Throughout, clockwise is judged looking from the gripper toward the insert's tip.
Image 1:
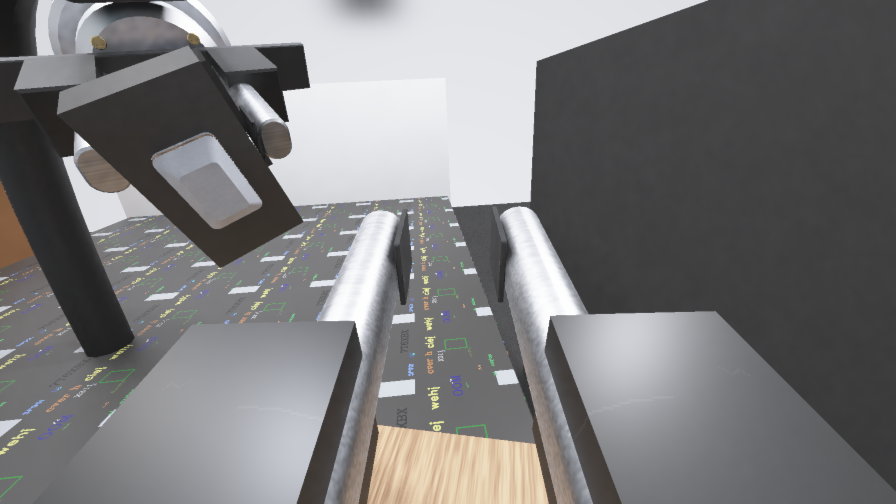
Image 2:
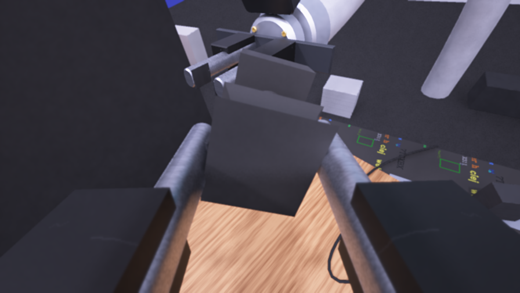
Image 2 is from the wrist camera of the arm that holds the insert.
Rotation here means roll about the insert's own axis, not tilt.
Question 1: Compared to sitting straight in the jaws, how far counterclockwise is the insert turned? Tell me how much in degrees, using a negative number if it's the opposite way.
-16

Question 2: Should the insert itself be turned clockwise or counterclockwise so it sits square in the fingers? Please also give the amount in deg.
16° counterclockwise
